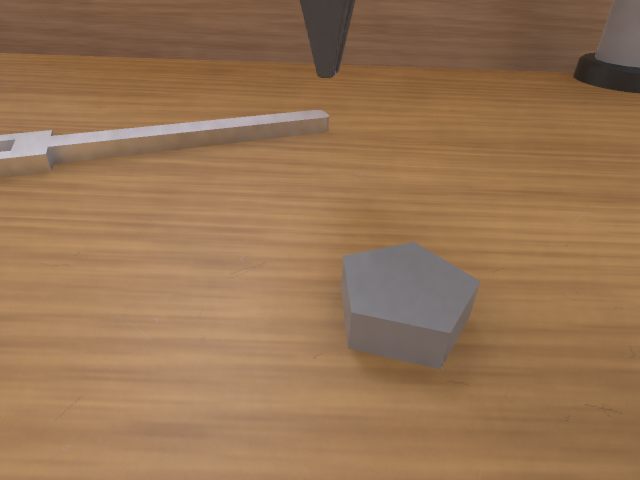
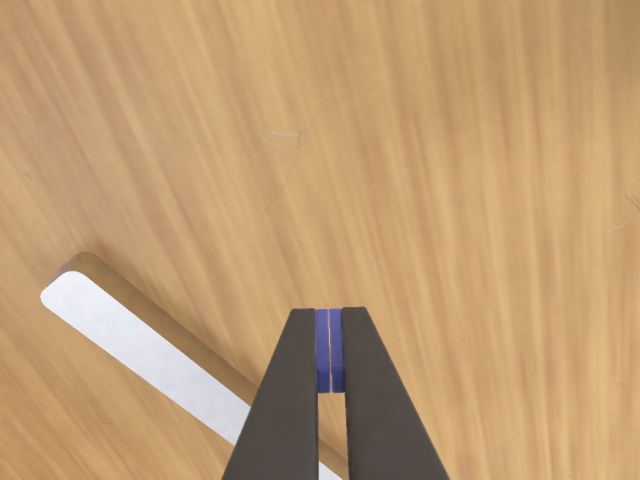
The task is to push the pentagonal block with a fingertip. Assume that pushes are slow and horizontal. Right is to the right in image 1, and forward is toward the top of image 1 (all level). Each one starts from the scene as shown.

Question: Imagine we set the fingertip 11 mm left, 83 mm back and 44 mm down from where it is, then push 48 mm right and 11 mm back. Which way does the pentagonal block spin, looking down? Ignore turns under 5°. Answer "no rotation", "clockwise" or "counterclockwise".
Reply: clockwise

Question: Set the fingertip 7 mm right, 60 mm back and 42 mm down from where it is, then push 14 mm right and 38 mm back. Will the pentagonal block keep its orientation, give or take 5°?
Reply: Yes

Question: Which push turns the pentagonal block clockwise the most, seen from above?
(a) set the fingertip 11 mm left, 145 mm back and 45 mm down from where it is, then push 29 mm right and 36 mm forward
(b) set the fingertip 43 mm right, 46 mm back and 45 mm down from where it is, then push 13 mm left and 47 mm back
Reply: (a)

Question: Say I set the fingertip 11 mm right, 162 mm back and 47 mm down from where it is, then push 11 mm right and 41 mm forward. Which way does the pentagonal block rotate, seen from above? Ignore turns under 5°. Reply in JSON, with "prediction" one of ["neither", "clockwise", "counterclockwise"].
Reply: {"prediction": "neither"}

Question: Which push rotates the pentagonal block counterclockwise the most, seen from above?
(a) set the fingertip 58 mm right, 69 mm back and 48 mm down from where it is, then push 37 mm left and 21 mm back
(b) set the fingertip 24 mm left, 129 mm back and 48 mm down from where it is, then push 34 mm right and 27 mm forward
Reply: (a)
